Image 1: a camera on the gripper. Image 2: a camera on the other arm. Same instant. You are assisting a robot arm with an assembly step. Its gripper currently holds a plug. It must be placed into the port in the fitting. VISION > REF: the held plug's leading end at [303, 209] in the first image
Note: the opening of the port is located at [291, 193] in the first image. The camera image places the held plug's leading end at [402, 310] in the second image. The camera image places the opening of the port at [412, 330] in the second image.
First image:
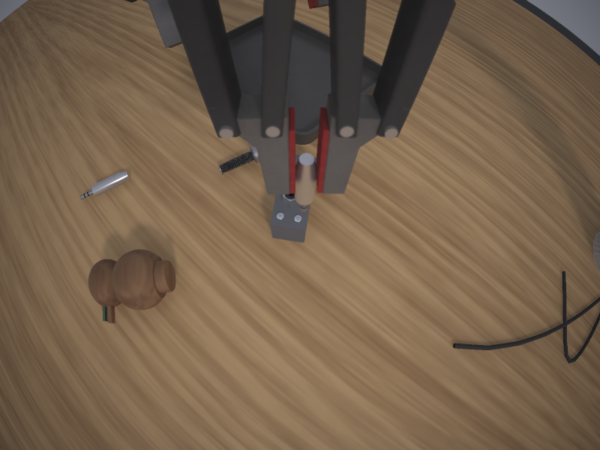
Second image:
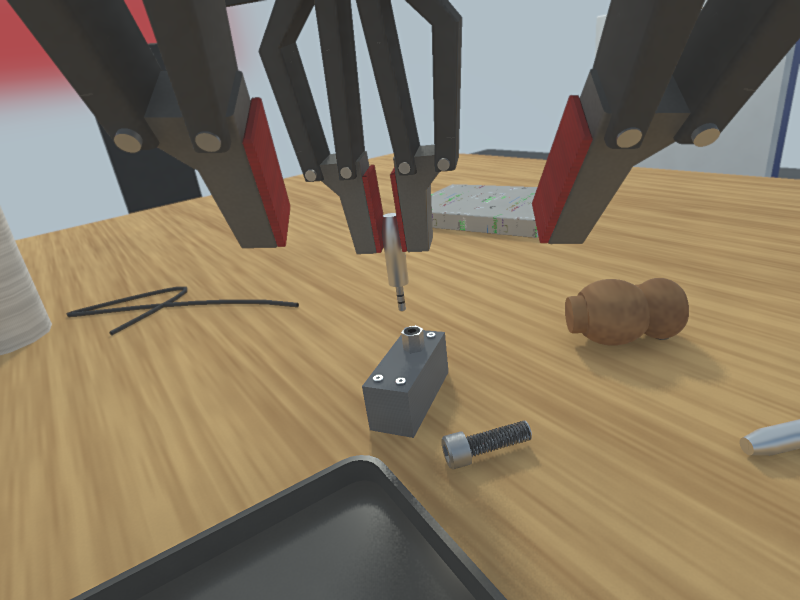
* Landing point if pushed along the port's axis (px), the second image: [403, 318]
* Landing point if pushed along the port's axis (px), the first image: [303, 212]
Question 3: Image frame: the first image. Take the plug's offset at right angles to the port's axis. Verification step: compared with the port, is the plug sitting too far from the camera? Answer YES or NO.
NO
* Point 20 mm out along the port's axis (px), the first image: [290, 174]
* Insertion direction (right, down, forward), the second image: [0.12, 0.90, 0.41]
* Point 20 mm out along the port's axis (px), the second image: [407, 290]
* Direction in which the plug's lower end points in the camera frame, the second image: [0.12, 0.90, 0.41]
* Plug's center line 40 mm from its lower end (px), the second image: [391, 228]
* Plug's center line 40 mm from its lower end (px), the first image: [306, 167]
